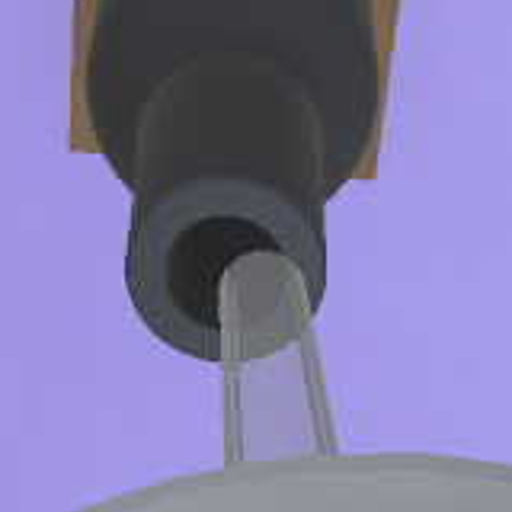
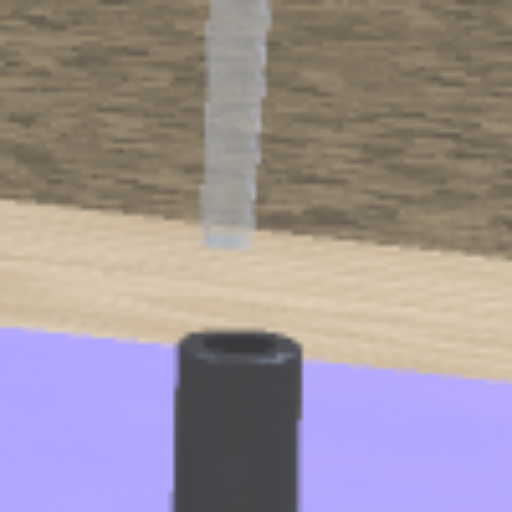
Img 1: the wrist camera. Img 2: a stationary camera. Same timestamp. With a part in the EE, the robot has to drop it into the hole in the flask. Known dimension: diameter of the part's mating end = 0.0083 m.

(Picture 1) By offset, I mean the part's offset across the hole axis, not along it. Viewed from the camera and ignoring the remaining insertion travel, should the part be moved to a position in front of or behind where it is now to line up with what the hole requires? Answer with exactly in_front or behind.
behind
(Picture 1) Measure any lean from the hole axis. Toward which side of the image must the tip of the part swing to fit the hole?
Right
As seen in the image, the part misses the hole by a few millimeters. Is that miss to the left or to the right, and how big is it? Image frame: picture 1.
To the right, 3 mm
